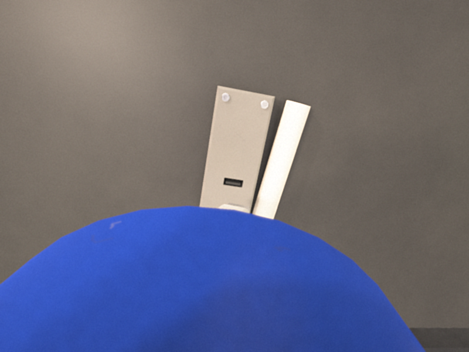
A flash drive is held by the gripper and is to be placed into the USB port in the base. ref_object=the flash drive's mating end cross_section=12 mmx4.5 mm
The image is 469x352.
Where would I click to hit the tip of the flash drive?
(238, 208)
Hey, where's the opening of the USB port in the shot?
(233, 182)
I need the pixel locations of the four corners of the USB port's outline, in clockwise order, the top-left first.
(224, 177), (243, 180), (242, 187), (222, 184)
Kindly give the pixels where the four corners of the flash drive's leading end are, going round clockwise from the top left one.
(228, 202), (249, 206), (248, 214), (227, 210)
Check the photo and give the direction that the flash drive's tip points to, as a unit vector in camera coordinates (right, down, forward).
[0.22, -0.13, 0.97]
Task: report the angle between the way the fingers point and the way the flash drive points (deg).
16
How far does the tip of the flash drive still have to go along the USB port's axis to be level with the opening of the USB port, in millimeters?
28.0 mm
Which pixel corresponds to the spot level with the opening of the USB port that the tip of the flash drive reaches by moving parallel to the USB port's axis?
(235, 190)
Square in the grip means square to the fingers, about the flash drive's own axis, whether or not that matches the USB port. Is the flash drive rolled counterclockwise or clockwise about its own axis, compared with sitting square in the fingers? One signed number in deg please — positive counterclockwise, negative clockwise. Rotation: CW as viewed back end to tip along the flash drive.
-8
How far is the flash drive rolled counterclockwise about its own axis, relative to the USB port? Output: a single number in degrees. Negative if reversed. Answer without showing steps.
3
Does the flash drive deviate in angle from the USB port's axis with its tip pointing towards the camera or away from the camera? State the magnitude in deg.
Can't tell exactly from this view: probably between 6° away and 43° away. A closer look or another angle would help.
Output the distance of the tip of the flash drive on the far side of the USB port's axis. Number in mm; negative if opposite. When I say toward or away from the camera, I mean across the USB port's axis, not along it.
5.4
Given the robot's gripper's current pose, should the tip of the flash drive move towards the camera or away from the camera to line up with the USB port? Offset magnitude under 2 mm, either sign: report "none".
towards
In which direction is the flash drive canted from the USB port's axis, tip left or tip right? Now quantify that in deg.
Hard to tell from this view: probably between 5° left and 32° right. A closer look or another angle would help.
